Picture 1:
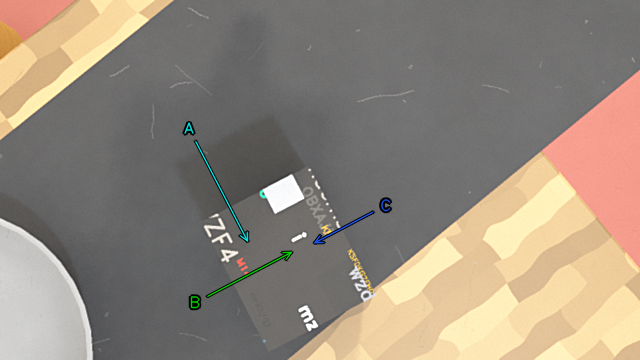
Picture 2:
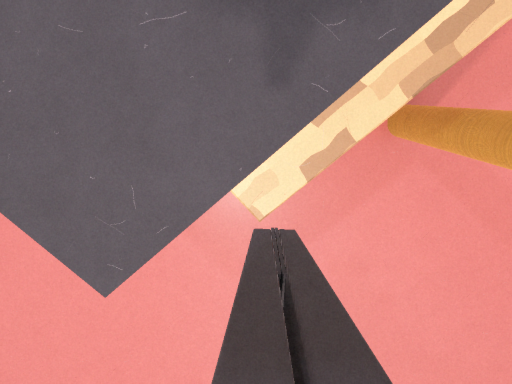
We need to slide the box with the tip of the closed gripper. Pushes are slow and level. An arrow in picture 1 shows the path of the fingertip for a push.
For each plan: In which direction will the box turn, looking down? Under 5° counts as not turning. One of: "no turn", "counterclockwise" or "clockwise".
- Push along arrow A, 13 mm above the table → counterclockwise
